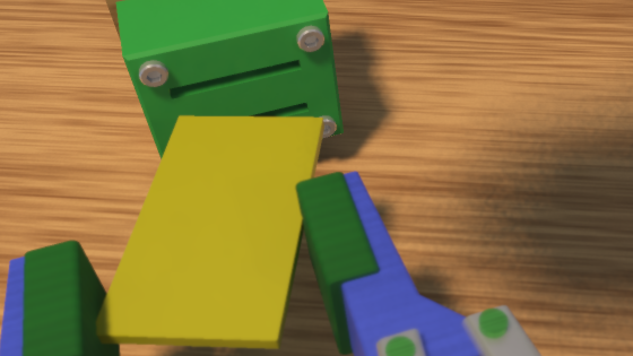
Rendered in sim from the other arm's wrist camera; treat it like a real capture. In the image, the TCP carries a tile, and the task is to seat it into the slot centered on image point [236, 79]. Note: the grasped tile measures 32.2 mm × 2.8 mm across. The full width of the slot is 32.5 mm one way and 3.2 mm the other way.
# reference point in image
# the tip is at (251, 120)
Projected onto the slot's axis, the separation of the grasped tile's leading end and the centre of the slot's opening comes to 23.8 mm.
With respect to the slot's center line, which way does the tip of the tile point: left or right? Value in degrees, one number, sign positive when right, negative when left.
22
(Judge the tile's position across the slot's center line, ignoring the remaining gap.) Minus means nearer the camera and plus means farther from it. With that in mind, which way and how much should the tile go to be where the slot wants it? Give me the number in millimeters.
+6.1 mm
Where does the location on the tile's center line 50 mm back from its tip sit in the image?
(195, 308)
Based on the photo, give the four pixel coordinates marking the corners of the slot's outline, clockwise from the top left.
(168, 89), (299, 59), (301, 69), (171, 99)
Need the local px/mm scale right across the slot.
4.1
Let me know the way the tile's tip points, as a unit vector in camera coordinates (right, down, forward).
[0.06, -0.71, 0.70]
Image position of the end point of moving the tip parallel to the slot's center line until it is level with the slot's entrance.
(234, 58)
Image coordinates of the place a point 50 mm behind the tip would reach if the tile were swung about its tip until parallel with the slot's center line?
(302, 297)
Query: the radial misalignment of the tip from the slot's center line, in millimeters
6.2 mm
